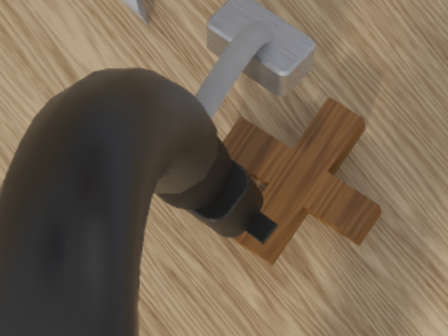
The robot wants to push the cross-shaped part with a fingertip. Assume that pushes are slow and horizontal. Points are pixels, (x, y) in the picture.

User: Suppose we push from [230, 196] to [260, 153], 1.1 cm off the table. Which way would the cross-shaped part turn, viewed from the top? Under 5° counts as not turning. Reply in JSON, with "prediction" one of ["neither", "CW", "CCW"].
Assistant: {"prediction": "CW"}

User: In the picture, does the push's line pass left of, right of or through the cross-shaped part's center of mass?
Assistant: Left of it

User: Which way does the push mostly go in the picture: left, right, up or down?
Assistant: up
